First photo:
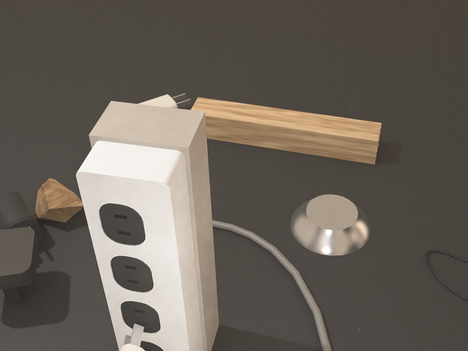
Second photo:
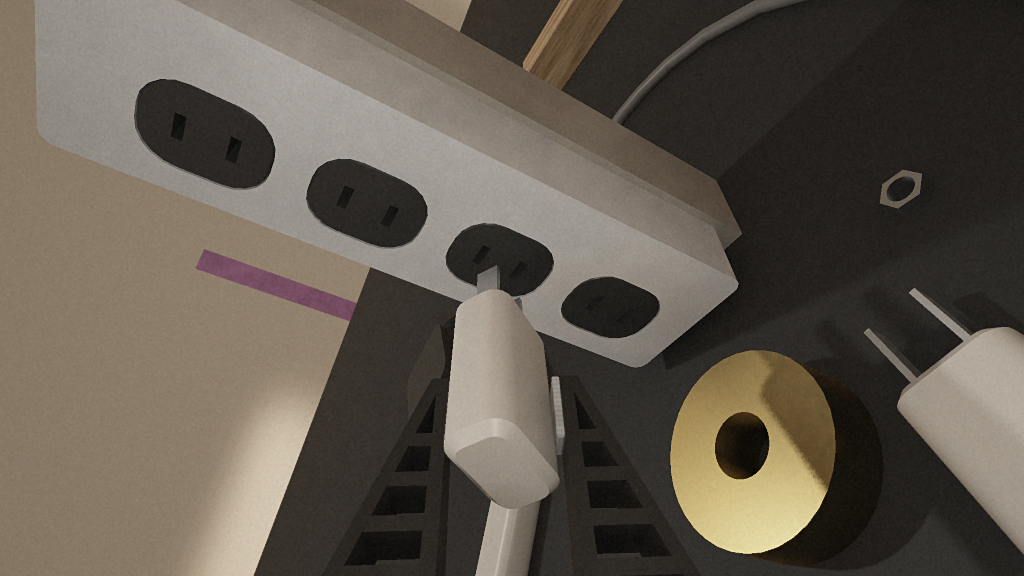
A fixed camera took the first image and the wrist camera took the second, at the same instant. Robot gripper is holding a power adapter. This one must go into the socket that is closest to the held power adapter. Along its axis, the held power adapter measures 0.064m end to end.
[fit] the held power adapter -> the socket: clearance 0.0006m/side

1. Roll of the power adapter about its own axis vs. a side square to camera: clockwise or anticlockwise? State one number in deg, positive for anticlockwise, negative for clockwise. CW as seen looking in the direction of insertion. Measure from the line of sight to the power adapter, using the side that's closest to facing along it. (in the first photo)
-16
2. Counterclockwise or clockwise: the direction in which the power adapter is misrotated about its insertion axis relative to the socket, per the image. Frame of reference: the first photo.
clockwise
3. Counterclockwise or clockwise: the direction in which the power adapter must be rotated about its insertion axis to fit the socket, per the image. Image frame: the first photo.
counterclockwise
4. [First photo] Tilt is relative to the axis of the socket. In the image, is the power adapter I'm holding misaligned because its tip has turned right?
No
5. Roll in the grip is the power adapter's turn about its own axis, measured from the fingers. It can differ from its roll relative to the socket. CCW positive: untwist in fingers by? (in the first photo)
-29°
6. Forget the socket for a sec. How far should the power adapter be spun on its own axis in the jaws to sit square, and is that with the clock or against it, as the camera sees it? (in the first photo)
29 degrees with the clock
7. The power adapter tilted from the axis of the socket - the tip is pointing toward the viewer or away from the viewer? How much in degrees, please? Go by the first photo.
away, 8°
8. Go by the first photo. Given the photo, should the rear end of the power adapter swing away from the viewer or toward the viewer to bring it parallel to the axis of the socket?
away
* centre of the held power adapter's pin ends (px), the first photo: (134, 331)
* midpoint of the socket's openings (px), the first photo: (140, 317)
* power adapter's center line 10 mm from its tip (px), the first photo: (131, 344)
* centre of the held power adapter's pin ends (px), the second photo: (500, 287)
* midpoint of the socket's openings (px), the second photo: (500, 263)
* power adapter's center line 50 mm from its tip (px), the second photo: (502, 419)
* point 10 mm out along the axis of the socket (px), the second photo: (499, 286)
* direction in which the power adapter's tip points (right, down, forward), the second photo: [-0.03, -0.56, 0.83]
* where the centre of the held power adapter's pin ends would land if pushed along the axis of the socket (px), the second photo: (500, 263)
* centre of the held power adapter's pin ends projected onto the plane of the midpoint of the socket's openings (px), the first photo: (140, 317)
